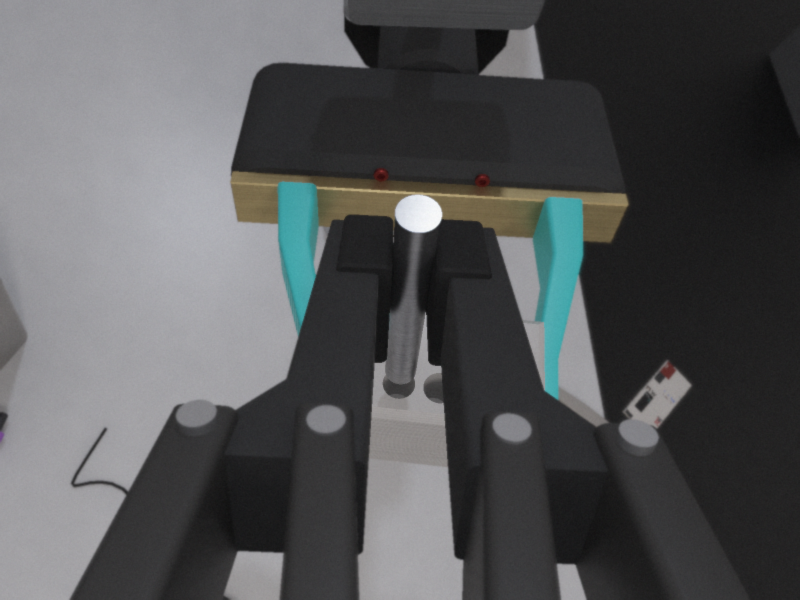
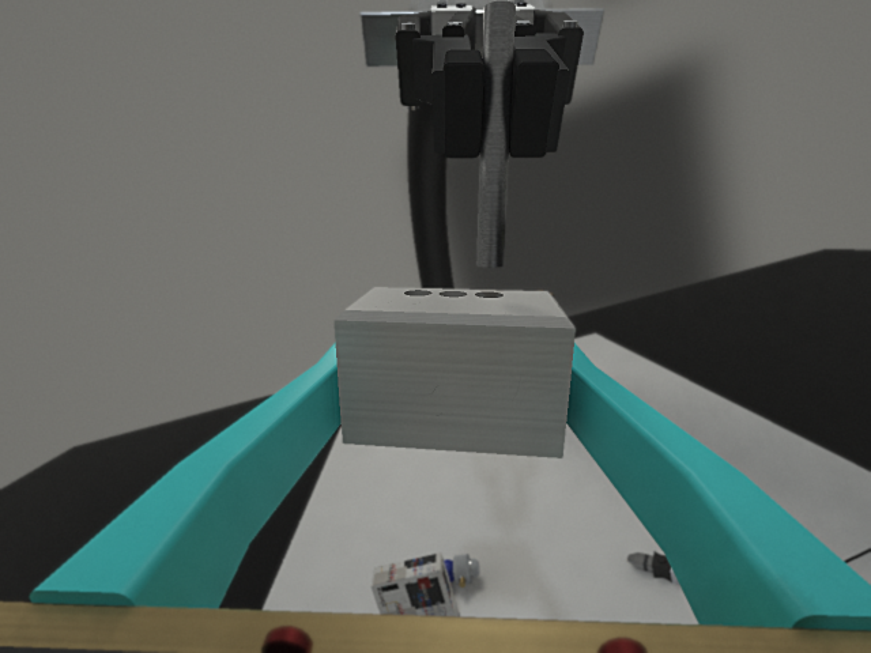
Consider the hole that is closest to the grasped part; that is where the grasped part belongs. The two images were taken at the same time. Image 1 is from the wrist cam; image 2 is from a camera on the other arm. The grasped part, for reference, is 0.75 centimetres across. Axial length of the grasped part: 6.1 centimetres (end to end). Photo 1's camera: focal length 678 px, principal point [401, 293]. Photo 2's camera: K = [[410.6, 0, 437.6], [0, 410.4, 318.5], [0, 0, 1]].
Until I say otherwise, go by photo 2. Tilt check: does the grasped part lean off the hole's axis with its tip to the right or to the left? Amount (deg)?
0°

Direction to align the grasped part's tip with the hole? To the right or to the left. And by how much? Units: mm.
0.0 mm
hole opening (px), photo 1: [398, 383]
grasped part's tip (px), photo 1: [400, 369]
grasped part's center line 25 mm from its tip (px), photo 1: [406, 319]
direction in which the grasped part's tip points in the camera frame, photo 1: [-0.05, 0.51, 0.86]
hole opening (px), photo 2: [489, 294]
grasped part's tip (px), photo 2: [490, 265]
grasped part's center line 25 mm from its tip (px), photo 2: [493, 169]
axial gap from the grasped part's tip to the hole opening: 8.2 mm
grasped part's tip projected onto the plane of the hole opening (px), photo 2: [489, 294]
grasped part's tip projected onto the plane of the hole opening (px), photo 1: [399, 383]
